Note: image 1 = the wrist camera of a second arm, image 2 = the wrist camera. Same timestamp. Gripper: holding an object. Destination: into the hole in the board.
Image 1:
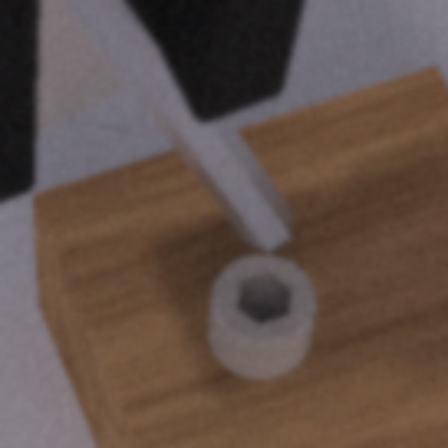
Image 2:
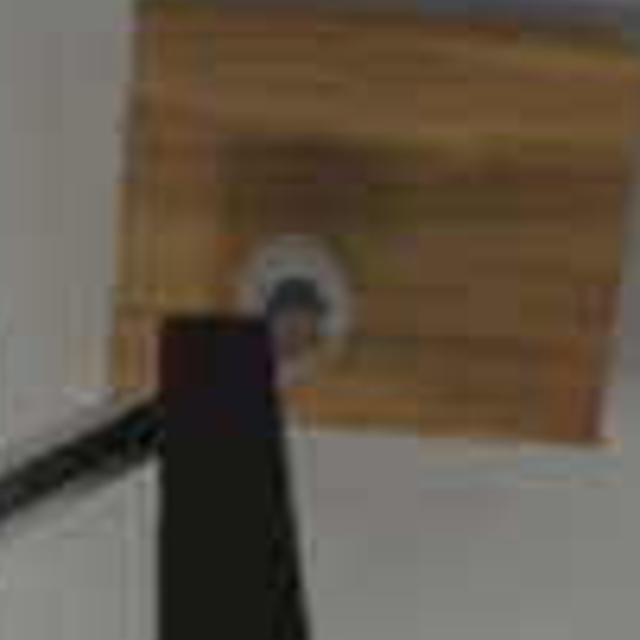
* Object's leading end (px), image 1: [269, 227]
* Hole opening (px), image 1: [264, 298]
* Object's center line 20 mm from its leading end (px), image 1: [194, 122]
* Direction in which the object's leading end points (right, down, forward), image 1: [0.36, 0.28, 0.89]
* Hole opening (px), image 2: [295, 307]
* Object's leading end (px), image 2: [301, 339]
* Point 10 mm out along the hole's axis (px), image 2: [302, 336]
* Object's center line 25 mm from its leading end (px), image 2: [187, 399]
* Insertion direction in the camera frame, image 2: [-0.02, -0.26, 0.97]
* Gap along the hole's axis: 12 mm
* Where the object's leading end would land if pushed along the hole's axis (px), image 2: [292, 305]
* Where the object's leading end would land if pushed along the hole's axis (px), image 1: [260, 297]
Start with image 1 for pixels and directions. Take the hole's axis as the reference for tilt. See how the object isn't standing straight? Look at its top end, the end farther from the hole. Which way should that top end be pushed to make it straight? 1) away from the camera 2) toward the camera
1
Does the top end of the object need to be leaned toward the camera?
No
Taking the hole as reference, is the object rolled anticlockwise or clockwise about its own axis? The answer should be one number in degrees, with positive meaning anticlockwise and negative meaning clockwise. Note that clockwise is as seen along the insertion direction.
4
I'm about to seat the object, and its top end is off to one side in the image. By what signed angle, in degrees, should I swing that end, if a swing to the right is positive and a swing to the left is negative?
20°
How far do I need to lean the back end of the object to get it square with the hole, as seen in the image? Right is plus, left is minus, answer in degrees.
20°
